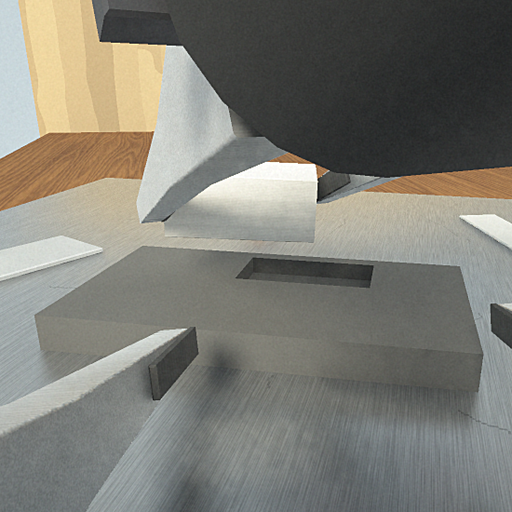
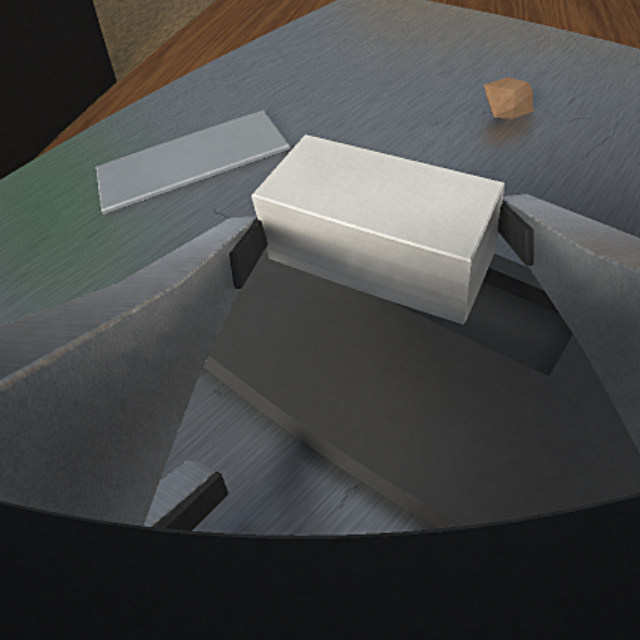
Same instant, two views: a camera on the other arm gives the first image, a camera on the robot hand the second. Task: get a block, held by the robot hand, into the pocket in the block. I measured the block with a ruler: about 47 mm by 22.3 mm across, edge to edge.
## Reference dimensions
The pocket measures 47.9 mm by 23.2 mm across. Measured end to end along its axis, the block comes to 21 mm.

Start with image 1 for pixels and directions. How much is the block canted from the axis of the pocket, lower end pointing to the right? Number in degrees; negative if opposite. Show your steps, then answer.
Lower end at [243, 228]
10 mm back along its center line: [243, 199]
If it were straight, that would be at [242, 199]
The difference has a component of 1.2 px to the right
At about 3.06 px/mm, that's 1.2 / 3.06 = 0.4 mm
Its rear end leans asin(0.4 / 10) = 2° that way, so its lower end points to the left
Final answer: -2

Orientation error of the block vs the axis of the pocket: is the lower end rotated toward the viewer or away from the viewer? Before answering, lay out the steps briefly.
If it were straight, the block would be seen about 74° from end-on
It's seen about 70° from end-on
Its rear end leans 74 - 70 = 4° toward the viewer, so its lower end points away from the viewer
Final answer: Away

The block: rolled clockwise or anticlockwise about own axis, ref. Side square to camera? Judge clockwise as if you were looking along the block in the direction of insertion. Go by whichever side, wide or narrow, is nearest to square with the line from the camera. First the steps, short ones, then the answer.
Across its lower end, its midline runs from [172, 225] to [313, 231]
Square to the camera, that would run from [171, 227] to [312, 229]
So it's rolled about 5° clockwise
Final answer: Clockwise

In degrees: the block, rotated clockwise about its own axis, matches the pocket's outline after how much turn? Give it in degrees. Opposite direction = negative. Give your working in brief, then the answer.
Across its lower end, its midline runs from [172, 225] to [313, 231]
Matched to the pocket, that would run from [176, 221] to [312, 236]
So it's rolled about 11° anticlockwise
Final answer: 11

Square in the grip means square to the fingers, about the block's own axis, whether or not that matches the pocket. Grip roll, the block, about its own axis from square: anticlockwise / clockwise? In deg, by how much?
28° clockwise

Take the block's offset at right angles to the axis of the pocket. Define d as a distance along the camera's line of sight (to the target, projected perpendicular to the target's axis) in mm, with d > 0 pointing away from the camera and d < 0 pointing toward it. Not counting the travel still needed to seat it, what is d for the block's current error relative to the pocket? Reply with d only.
-9.6
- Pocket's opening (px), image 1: [307, 271]
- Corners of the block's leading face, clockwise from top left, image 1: [179, 215], [312, 221], [314, 243], [164, 237]
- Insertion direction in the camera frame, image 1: [-0.01, 0.94, 0.34]
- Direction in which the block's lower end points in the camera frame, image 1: [-0.06, 0.92, 0.39]
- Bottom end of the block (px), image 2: [382, 255]
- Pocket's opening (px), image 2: [483, 303]
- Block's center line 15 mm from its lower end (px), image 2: [378, 208]
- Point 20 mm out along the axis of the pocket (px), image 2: [488, 246]
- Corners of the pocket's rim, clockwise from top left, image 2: [428, 241], [587, 307], [549, 376], [378, 294]
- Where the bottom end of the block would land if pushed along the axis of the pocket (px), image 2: [387, 310]
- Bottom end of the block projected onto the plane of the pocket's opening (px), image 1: [245, 282]
